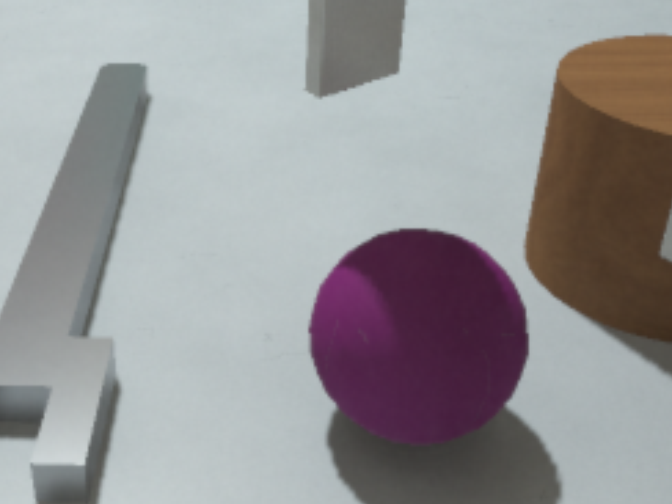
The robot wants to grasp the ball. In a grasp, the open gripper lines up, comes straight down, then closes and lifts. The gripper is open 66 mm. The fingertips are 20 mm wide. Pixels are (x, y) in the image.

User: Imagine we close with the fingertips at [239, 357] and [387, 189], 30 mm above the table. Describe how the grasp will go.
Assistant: It slips out of the fingers as they lift.
